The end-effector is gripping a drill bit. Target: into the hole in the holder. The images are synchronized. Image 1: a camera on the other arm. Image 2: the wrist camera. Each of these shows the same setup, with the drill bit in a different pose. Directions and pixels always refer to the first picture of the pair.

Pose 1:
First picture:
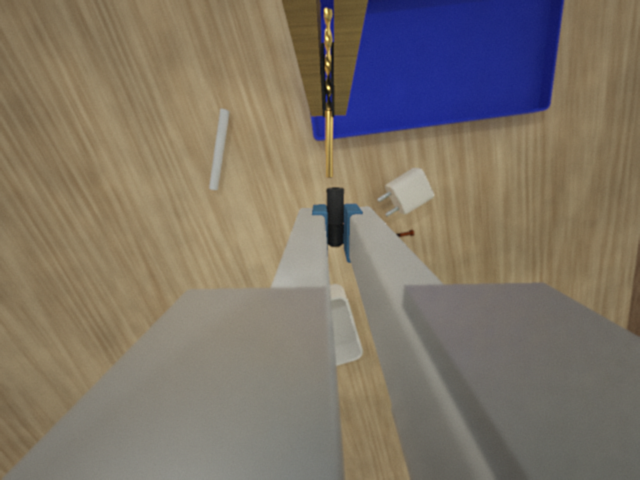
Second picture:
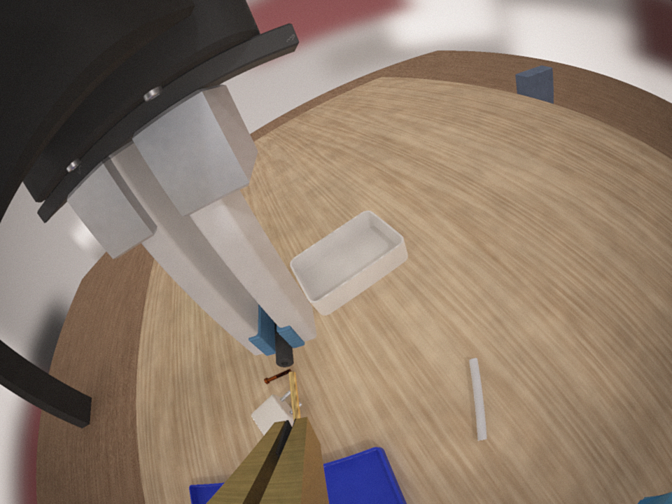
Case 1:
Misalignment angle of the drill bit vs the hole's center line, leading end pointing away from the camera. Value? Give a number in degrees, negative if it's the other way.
0.0
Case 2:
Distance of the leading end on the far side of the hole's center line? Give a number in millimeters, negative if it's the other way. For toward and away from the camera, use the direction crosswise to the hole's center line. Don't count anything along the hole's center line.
1.3
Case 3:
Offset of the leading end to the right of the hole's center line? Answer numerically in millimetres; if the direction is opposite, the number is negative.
-2.6

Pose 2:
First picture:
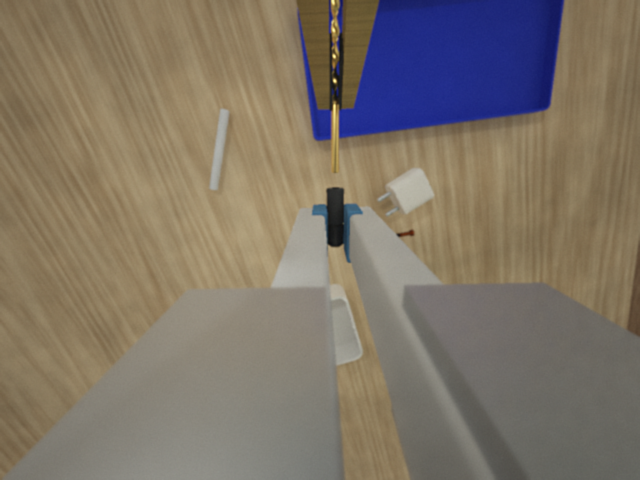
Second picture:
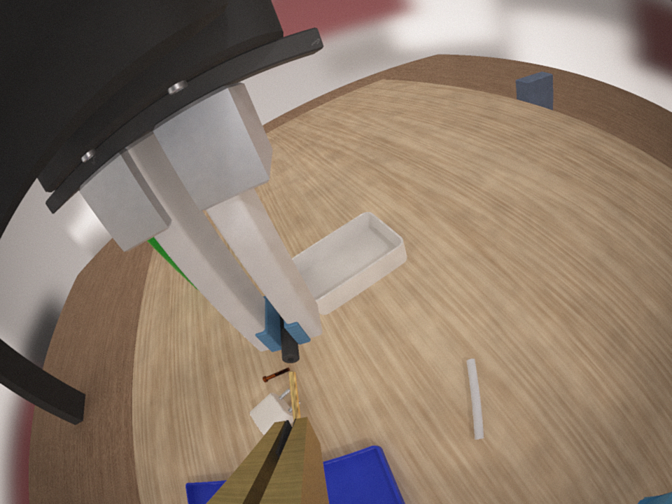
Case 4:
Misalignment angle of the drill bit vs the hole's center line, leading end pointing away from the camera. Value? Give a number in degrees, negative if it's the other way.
0.0
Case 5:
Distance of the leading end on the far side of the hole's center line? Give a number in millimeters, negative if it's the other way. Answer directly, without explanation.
0.0
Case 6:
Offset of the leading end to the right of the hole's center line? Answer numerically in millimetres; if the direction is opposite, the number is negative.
0.0

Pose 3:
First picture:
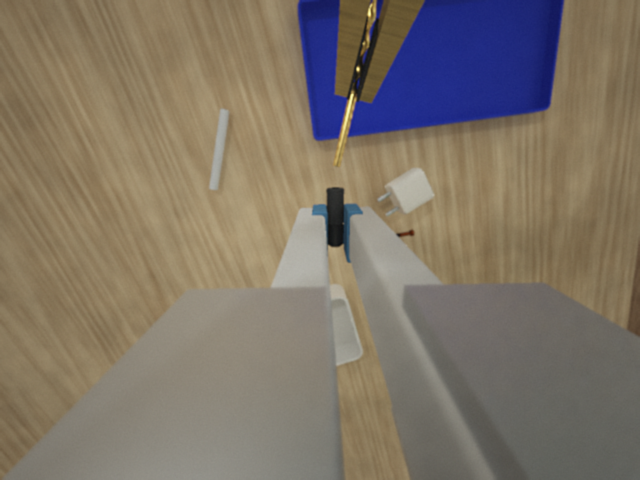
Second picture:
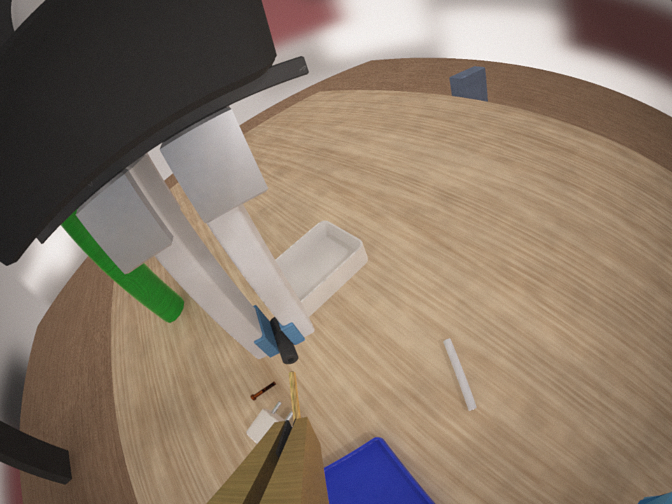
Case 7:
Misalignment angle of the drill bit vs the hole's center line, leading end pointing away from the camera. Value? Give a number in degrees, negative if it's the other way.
0.2
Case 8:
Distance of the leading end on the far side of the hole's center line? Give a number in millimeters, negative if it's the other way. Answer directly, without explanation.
-5.5
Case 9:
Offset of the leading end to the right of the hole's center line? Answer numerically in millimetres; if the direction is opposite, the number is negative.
0.5

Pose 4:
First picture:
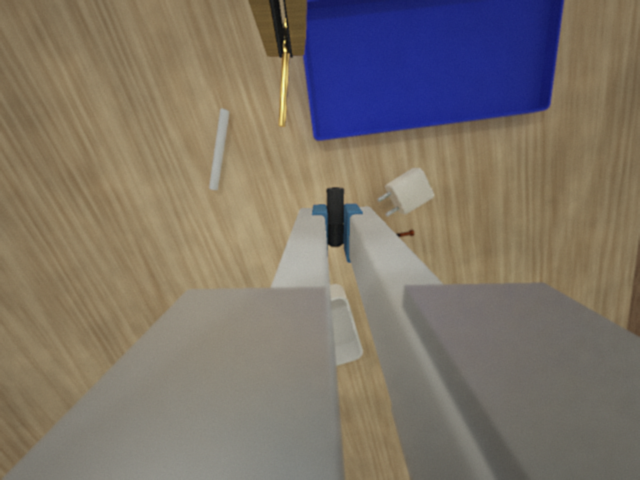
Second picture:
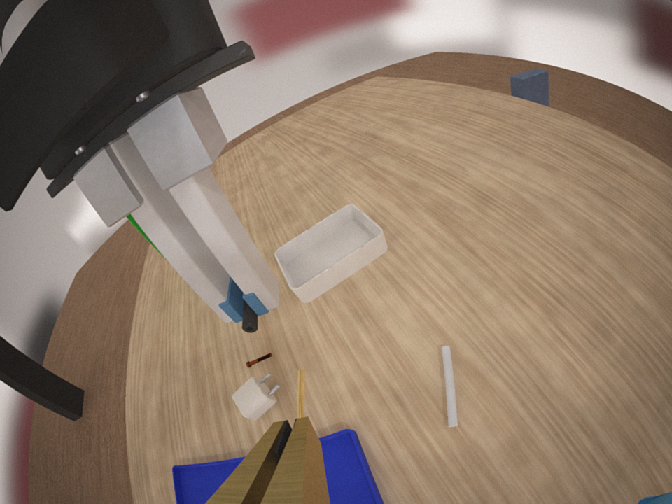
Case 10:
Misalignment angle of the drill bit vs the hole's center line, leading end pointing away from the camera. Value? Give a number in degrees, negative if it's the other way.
0.4
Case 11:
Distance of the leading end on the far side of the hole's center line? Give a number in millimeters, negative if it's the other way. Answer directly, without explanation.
7.3
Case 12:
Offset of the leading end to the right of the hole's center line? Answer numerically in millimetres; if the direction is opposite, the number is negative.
-23.0

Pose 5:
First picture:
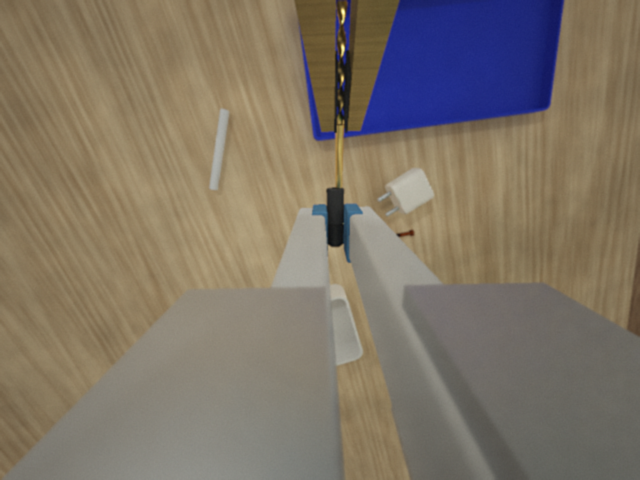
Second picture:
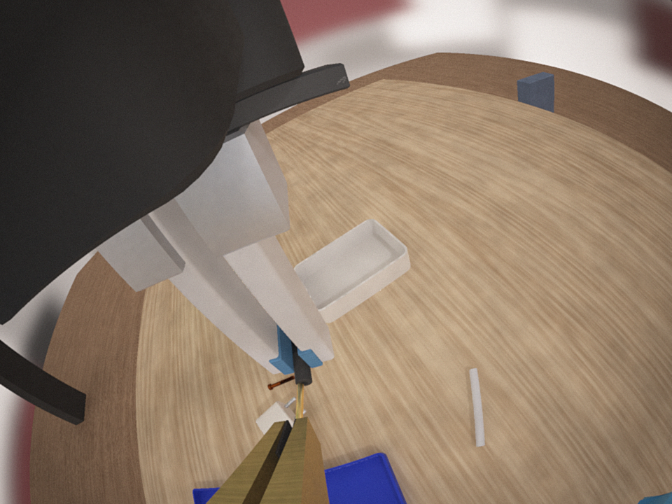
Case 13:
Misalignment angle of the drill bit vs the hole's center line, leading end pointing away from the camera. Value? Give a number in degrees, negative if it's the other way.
22.0
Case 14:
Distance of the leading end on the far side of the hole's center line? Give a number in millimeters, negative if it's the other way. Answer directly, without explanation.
-0.5
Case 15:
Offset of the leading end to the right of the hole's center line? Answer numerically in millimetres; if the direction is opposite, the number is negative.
1.6

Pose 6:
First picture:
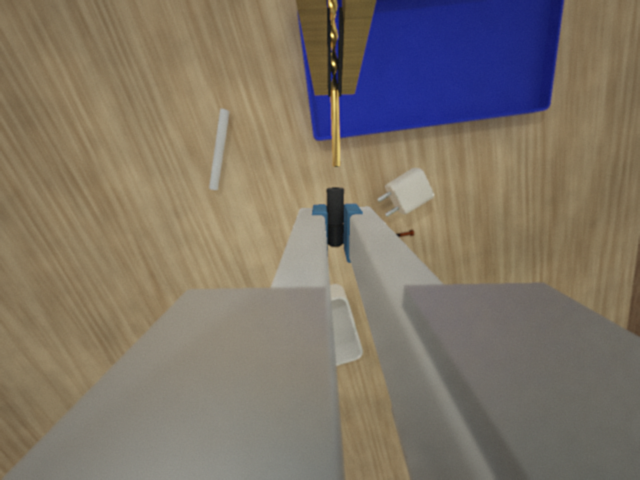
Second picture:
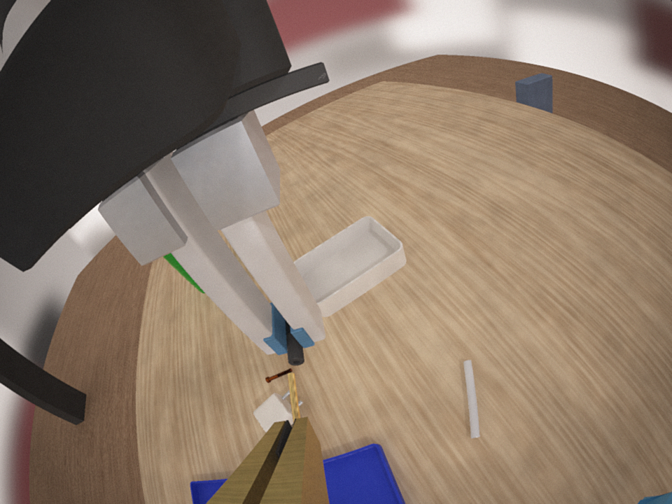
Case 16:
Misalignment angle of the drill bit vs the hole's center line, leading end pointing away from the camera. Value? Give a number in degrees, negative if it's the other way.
2.0
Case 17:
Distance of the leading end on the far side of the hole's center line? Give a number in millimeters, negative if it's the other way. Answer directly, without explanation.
-8.2
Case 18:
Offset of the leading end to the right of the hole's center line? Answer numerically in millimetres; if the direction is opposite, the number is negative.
0.5
